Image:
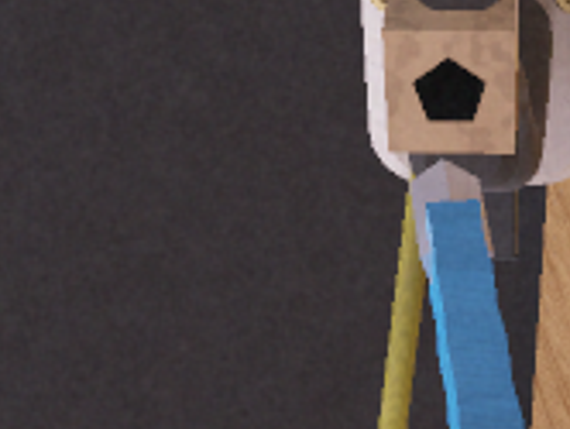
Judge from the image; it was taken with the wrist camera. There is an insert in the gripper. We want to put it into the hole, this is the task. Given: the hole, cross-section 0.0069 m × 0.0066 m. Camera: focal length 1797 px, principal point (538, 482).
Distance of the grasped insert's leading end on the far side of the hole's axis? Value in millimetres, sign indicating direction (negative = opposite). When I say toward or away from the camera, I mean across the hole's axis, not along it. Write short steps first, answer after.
Tip at (443, 188), hole at (449, 93)
Gap along the axis ≈ 11.5 mm
Pushed straight in, it lands at (449, 129)
Its miss has a component of 35.8 px to the far side
Scale that way ≈ 9.73 px/mm
Offset = 35.8 / 9.73 = 3.7 mm
So: 3.7
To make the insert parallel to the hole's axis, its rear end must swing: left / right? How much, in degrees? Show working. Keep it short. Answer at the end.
Tip at (443, 188)
30 mm back along its center line: (477, 387)
If it were straight, that would be at (426, 380)
The difference has a component of 51.8 px right
At about 13.1 px/mm, that's 51.8 / 13.1 = 4.0 mm
Its rear end leans asin(4.0 / 30) = 8° that way, so its tip points left
So: 8° left
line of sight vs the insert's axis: 30°
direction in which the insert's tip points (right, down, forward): [-0.13, -0.63, 0.76]
